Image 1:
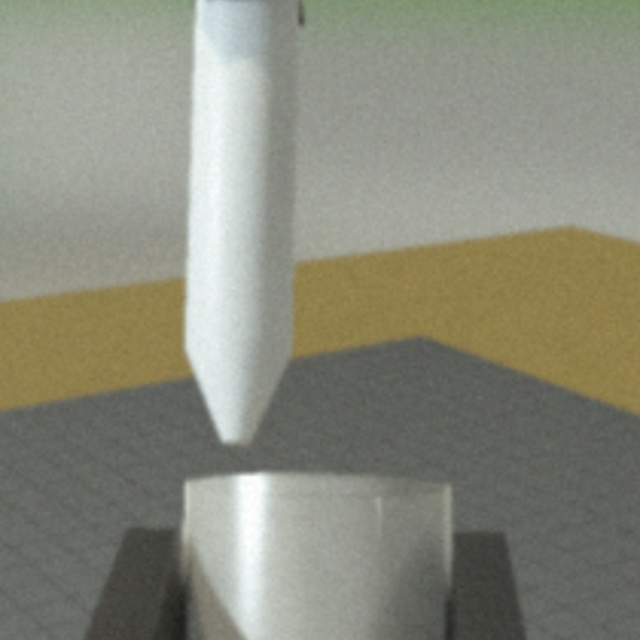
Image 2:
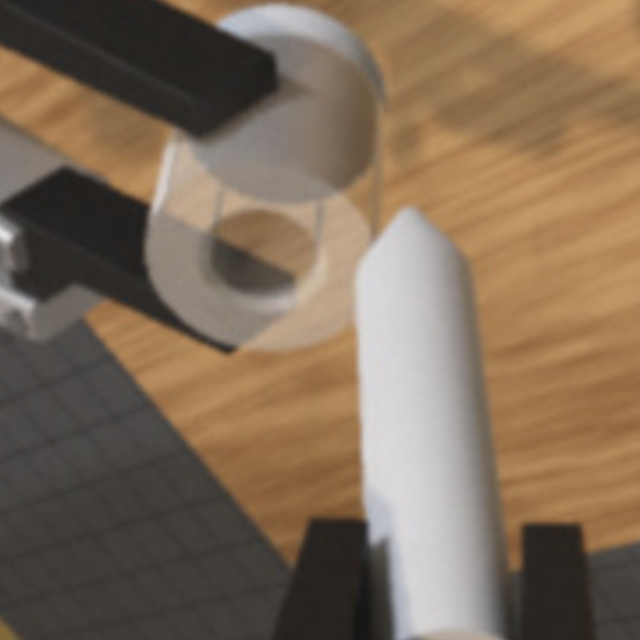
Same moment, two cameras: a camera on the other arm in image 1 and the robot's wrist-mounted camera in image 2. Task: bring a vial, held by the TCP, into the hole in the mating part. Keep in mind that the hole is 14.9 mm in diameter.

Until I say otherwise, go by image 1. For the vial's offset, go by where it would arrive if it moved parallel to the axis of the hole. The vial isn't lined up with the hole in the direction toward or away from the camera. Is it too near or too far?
Too far
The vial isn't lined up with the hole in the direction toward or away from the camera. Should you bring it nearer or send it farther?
Nearer
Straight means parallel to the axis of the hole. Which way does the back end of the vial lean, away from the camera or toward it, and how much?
Away from the camera, 4 degrees.
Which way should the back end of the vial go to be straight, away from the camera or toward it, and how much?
Toward the camera, 4 degrees.
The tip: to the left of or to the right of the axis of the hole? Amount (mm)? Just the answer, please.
Left, 10.5 mm
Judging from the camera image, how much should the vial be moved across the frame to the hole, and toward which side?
10.5 mm toward the right
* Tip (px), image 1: [236, 442]
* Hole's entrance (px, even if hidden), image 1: [319, 487]
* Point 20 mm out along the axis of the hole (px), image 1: [322, 321]
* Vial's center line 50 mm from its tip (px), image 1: [245, 89]
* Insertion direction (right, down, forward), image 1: [-0.01, 1.00, -0.09]
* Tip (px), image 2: [410, 219]
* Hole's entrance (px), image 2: [262, 261]
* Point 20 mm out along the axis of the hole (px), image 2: [249, 356]
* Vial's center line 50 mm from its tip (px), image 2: [432, 494]
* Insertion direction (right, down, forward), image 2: [-0.02, -0.69, 0.73]
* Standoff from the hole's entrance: 7.7 mm
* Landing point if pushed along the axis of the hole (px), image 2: [411, 185]
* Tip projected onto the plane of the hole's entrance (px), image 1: [235, 500]
